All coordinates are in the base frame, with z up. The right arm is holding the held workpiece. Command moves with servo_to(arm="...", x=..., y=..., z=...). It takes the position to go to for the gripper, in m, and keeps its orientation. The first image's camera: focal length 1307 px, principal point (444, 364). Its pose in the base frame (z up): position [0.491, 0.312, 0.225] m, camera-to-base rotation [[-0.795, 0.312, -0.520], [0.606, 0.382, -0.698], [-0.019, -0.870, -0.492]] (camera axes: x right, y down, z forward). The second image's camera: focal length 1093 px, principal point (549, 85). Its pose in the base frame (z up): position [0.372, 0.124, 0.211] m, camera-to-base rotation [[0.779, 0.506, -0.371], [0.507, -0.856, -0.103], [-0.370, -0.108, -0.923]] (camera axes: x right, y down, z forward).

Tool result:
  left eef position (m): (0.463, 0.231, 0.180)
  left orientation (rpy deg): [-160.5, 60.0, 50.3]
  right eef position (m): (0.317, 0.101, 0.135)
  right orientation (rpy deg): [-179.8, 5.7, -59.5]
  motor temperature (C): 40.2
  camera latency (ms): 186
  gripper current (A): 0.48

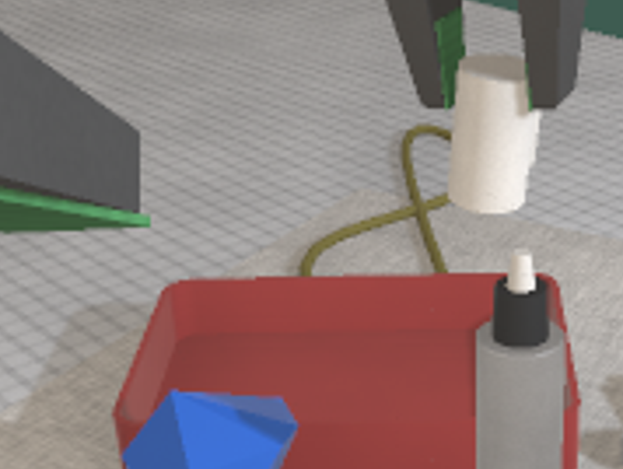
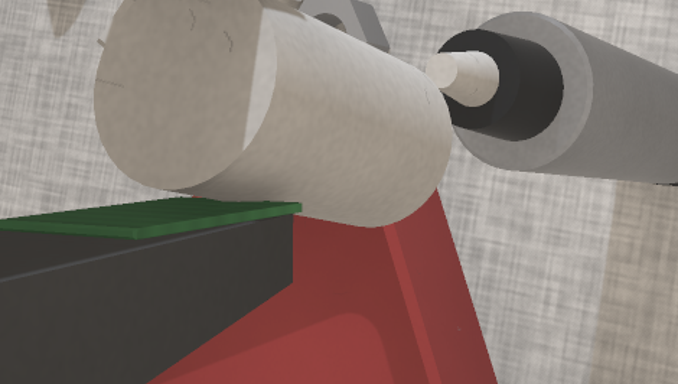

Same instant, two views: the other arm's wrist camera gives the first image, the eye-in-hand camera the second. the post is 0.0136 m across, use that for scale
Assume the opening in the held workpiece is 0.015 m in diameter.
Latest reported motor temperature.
40.2 C
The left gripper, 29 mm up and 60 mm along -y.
servo_to(arm="left", x=0.463, y=0.171, z=0.209)
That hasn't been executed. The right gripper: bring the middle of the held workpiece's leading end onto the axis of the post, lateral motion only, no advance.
servo_to(arm="right", x=0.313, y=0.109, z=0.135)
